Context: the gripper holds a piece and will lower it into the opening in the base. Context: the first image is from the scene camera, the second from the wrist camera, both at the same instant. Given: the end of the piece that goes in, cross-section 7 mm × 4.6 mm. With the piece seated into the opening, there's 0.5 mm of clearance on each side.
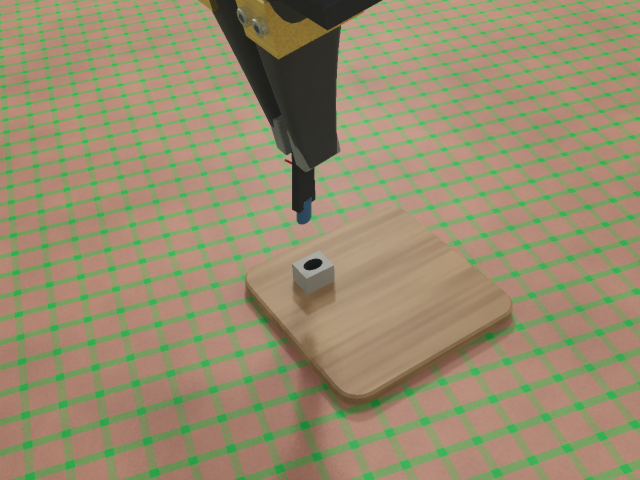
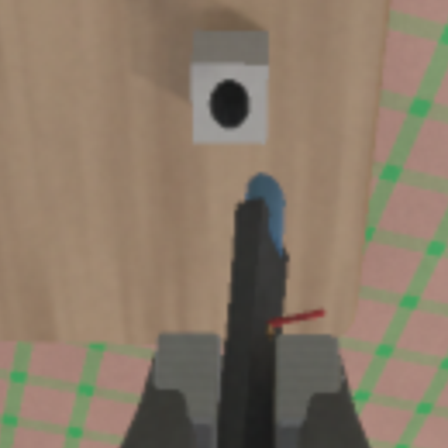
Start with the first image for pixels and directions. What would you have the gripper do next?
Tilt the piece's tail end 2° to the left, pivoting on its leading end. Turn it 20° clockwise, as seen from its tail end. Shift the piece 0.0022 m to the right and 0.0045 m nearer to the camera. Then guide it straight in.
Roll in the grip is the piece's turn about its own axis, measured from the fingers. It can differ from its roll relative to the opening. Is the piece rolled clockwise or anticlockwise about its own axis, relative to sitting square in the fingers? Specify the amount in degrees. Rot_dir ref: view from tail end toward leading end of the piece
20° anticlockwise
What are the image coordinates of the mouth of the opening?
[312, 264]
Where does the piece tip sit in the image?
[304, 219]
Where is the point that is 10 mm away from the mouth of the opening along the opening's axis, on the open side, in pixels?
[311, 244]
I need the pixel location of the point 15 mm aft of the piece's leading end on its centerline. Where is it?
[303, 188]
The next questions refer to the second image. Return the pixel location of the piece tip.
[266, 191]
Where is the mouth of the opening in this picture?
[229, 104]
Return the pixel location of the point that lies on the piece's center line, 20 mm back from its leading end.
[257, 301]
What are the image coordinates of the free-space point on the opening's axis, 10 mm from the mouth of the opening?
[227, 147]
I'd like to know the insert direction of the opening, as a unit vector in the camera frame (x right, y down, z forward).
[0.00, -0.71, 0.71]
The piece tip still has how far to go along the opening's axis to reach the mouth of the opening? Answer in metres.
0.0186 m
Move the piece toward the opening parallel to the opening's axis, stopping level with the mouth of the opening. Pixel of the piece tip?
[266, 107]
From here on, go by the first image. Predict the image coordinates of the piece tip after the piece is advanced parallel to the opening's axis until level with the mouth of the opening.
[306, 256]
